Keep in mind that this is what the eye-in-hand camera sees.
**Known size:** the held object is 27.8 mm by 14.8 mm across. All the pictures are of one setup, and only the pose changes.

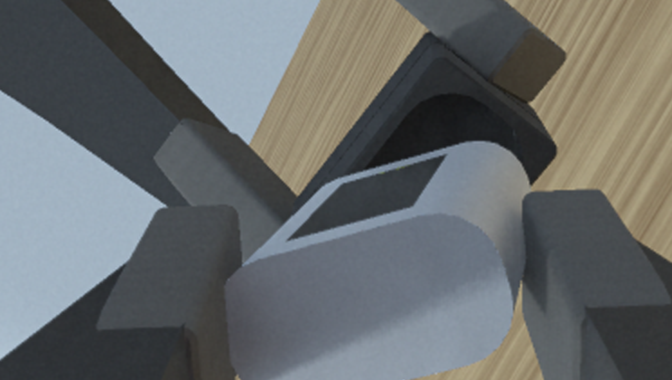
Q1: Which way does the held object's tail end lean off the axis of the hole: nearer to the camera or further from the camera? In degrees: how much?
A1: 4° nearer
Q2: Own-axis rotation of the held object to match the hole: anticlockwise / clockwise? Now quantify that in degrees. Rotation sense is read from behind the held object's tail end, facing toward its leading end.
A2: 34° anticlockwise
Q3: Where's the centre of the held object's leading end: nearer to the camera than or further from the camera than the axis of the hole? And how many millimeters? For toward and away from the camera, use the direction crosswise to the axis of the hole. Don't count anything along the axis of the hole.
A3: 0 mm
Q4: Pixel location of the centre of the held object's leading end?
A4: (419, 219)
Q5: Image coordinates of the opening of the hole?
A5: (419, 203)

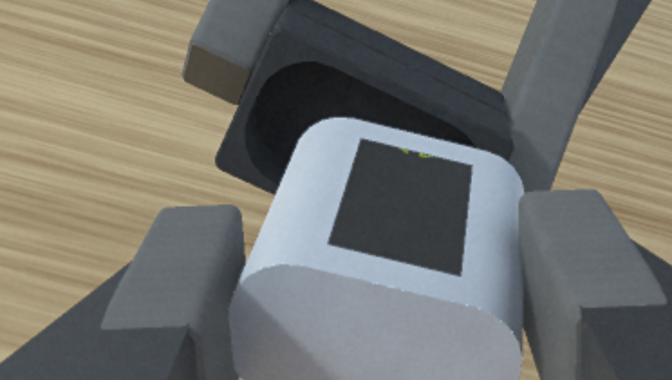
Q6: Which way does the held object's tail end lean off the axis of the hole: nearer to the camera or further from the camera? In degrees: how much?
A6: 6° further
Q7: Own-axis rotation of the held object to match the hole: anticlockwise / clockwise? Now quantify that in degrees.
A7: 13° clockwise
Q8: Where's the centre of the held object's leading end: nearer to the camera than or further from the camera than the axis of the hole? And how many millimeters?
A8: 2 mm further
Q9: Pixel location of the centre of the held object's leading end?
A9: (406, 191)
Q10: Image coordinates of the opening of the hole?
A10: (363, 155)

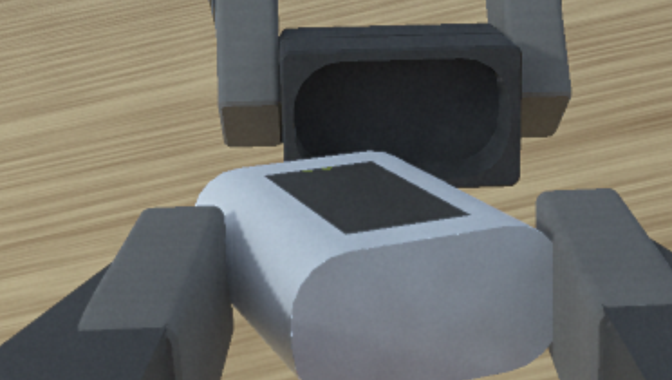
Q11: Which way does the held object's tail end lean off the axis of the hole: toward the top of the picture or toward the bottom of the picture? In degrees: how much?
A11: 1° up
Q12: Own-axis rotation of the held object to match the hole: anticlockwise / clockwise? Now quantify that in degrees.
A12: 1° clockwise
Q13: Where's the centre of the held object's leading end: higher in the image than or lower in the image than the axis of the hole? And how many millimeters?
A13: 7 mm lower
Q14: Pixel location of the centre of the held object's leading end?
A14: (308, 220)
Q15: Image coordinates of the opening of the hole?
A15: (403, 121)
